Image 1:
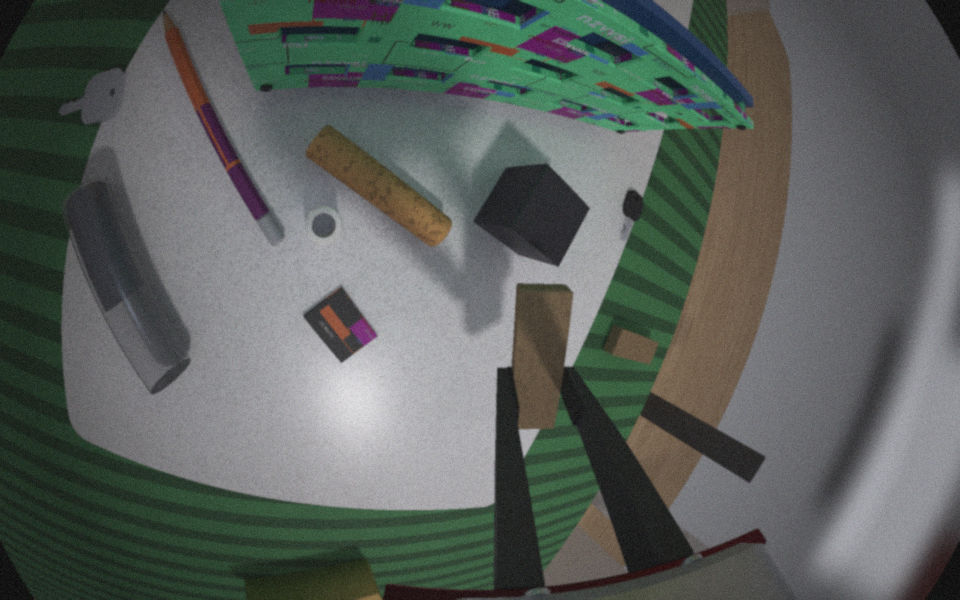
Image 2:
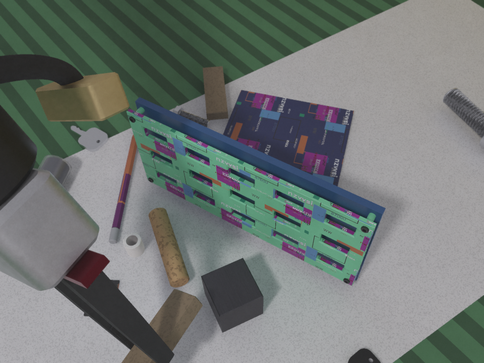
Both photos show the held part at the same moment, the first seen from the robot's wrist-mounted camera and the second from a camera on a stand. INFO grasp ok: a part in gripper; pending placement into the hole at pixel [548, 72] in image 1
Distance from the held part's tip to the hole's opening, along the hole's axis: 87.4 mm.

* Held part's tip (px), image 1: (544,286)
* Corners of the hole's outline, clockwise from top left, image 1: (513,69), (532,59), (581,76), (560,82)
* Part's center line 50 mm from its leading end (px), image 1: (534,386)
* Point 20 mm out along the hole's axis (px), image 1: (548,119)
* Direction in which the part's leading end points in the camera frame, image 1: [0.02, -0.95, -0.31]
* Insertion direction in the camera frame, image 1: [0.02, -0.95, -0.30]
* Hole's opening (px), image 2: (241,199)
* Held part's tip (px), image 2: (188,296)
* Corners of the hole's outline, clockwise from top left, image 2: (229,189), (254,201), (254,209), (229,197)
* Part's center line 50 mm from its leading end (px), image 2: (146,356)
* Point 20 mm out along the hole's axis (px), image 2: (228,217)
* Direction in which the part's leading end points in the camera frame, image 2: [0.52, -0.71, 0.47]
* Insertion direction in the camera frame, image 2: [0.52, -0.70, 0.48]
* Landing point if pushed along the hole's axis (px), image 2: (250,208)
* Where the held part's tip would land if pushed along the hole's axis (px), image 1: (550,81)
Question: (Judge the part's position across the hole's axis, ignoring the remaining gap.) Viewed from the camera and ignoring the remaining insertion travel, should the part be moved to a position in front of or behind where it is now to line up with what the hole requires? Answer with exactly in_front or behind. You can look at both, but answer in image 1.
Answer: in_front
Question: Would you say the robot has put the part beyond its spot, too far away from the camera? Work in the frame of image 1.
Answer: Yes
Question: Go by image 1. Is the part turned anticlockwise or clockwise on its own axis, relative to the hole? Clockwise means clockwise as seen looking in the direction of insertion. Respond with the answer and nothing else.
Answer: Anticlockwise
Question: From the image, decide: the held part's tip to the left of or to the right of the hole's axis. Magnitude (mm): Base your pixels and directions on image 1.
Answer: Right, 1.1 mm
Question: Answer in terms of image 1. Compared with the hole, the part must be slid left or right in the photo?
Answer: Left
